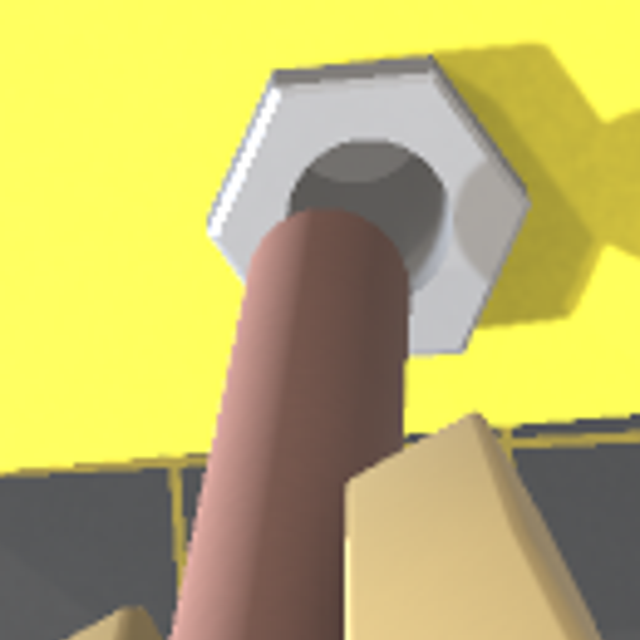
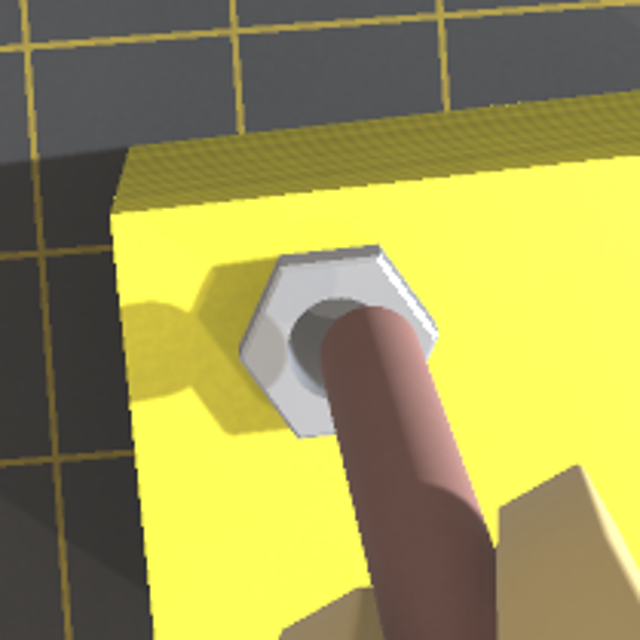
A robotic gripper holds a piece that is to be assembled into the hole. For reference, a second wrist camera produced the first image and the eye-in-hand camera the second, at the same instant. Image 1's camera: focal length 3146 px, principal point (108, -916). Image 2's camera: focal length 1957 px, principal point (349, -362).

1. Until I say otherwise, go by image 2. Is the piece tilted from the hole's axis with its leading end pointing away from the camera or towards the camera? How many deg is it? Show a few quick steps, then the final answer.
Leading end at (370, 356)
30 mm back along its center line: (425, 541)
If it were straight, that would be at (390, 527)
The difference has a component of 18.2 px away from the camera
At about 14.87 px/mm, that's 18.2 / 14.87 = 1.2 mm
Its back end leans asin(1.2 / 30) = 2° that way, so its leading end points towards the camera
Final answer: 2° towards
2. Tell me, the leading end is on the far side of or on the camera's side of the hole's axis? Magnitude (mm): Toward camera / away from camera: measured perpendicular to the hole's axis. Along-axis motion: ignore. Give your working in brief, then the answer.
Image 2: leading end at (370, 356), hole at (339, 349)
Image 1: leading end at (328, 291), hole at (369, 222)
Let g be the gap along the axis, d the offset away from image 2's camera, and s the offset to the right in image 2
s ≈ 2.5 mm
In image 2 it looks 0.8 mm out along the axis: 0.36 g + 0.93 d - 0.02 s = 0.8
In image 1 it looks 3.0 mm out along the axis: 0.33 g - 0.94 d - 0.04 s = 3.0
Solving: g = 5.7 mm, d = -1.3 mm
Final answer: 1.3 mm to the camera's side
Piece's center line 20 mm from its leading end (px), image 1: (308, 440)
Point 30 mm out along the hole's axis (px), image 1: (403, 463)
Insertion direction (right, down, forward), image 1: [0.03, 0.01, 1.00]
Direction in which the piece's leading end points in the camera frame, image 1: [0.11, 0.05, 0.99]
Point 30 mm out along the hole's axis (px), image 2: (351, 511)
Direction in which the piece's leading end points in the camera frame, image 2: [-0.11, -0.05, 0.99]
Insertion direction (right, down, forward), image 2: [-0.03, -0.01, 1.00]
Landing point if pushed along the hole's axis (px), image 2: (367, 330)
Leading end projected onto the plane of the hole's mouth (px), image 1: (324, 251)
